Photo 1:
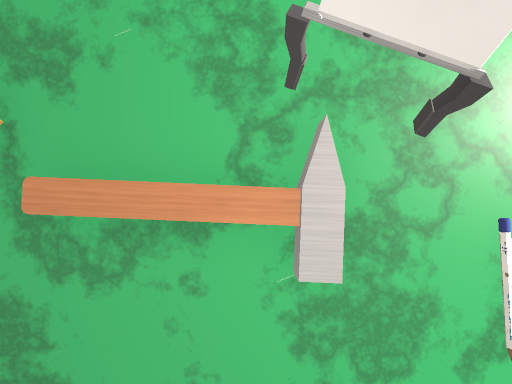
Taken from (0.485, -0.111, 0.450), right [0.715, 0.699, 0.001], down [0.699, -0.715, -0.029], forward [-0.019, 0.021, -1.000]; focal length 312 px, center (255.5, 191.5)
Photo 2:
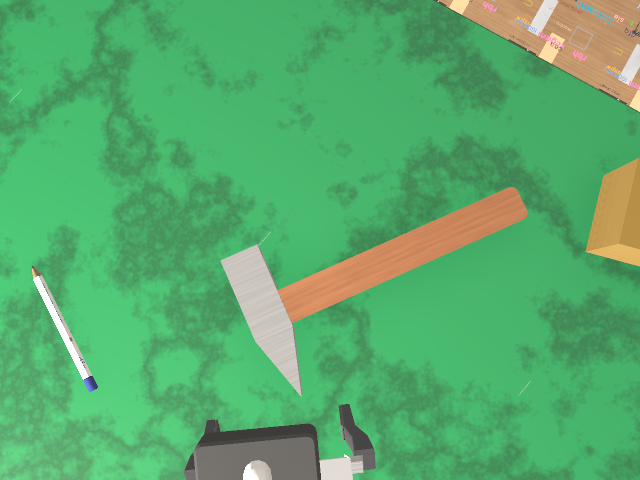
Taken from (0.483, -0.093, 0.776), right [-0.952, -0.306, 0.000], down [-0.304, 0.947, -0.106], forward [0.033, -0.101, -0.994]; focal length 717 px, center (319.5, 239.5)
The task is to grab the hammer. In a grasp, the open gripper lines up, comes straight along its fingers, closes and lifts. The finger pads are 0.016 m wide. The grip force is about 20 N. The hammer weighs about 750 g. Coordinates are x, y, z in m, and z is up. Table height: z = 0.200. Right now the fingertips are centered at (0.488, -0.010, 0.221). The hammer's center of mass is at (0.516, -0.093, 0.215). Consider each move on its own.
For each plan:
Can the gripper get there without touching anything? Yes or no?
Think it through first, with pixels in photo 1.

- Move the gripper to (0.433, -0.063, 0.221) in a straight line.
Path of the gripper's tip: (355, 106) to (251, 104)
Height above the table: 0.021 m to 0.021 m
After 0.061 m, a finger hits the hammer at (329, 131).
Answer: No

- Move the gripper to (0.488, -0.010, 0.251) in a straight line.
Path of the gripper's tip: (355, 106) to (369, 92)
Height above the table: 0.021 m to 0.051 m
Nothing is in the way.
Answer: Yes

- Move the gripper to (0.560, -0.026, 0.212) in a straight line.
Path of the gripper's tip: (355, 106) to (404, 190)
Height above the table: 0.021 m to 0.012 m
After 0.034 m, a finger hits the hammer at (322, 120).
Answer: No
